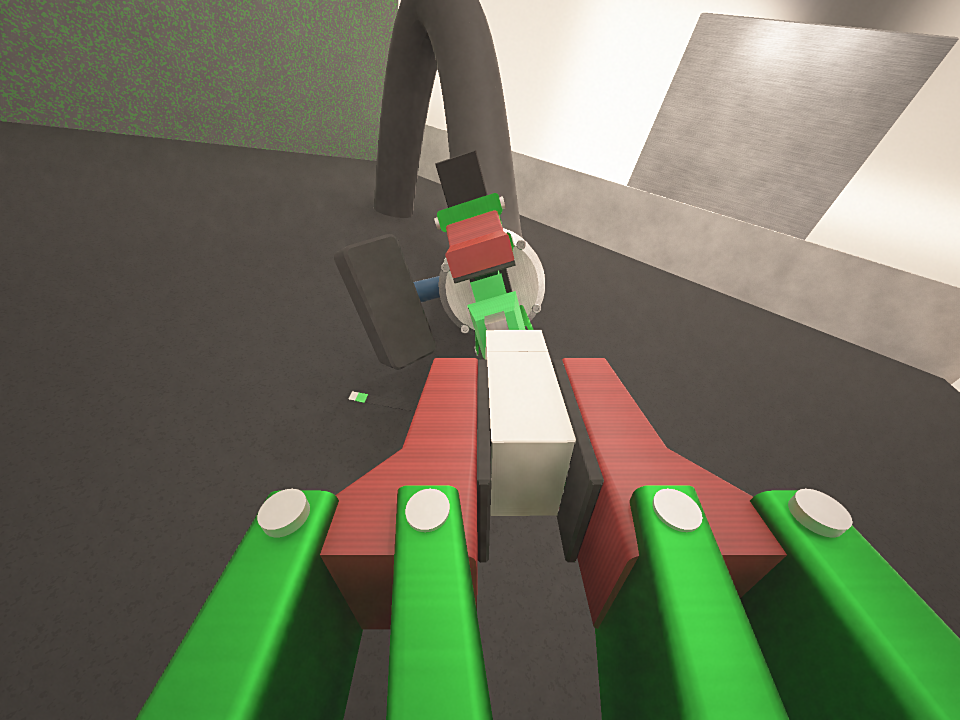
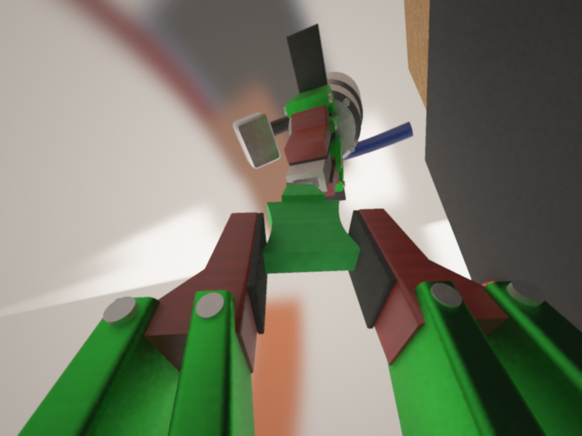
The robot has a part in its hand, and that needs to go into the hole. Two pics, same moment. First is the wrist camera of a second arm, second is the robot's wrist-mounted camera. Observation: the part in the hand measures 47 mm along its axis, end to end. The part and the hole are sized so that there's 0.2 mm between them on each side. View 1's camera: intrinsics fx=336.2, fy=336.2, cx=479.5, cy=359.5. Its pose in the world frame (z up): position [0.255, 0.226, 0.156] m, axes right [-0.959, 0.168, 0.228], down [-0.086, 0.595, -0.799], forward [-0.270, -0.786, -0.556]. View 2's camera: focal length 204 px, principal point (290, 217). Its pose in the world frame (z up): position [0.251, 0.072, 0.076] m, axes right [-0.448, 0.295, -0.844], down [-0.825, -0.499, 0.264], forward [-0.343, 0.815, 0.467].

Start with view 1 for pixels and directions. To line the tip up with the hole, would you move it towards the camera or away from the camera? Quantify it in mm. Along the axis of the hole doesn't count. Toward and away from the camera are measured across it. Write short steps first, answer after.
View 1: tip at (502, 344), hole at (511, 365)
View 2: tip at (299, 186), hole at (306, 183)
Let g be the gap along the axis, d the offset away from view 1's camera, and s the offset to the right in view 1
s ≈ -1.5 mm
In view 1 it looks 5.3 mm out along the axis: 0.6 g - 0.8 d - 0.01 s = 5.3
In view 2 it looks -2.8 mm across the axis (right is positive): 0.93 d + 0.36 s = -2.8
Solving: g = 5.6 mm, d = -2.4 mm
Answer: Away, 2.4 mm
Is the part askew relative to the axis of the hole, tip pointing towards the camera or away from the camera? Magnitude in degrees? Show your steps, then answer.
Tip at (502, 344)
30 mm back along its center line: (497, 318)
If it were straight, that would be at (495, 293)
The difference has a component of 22.8 px away from the camera
At about 2.82 px/mm, that's 22.8 / 2.82 = 8.1 mm
Its back end leans asin(8.1 / 30) = 16° that way, so its tip points towards the camera
Answer: Towards, 16 degrees
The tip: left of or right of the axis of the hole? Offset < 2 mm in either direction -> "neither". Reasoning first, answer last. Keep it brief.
Tip at (502, 344), hole at (511, 365)
Gap along the axis ≈ 5.6 mm
Pushed straight in, it lands at (503, 358)
Its miss has a component of 6.6 px left
Scale that way ≈ 4.34 px/mm
Offset = 6.6 / 4.34 = 1.5 mm
Answer: neither
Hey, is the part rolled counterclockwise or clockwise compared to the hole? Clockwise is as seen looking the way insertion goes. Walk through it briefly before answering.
Across its tip, its midline runs from (492, 347) to (511, 342)
Matched to the hole, that would run from (491, 344) to (512, 344)
So it's rolled about 16° clockwise
Answer: Clockwise
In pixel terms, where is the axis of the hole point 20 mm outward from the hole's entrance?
(505, 323)
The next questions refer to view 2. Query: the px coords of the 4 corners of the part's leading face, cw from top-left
(286, 182), (311, 181), (310, 191), (287, 191)
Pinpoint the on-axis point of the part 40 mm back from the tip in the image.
(308, 245)
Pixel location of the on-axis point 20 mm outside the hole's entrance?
(298, 207)
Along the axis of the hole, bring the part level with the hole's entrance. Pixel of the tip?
(301, 181)
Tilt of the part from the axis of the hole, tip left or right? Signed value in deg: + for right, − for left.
-14
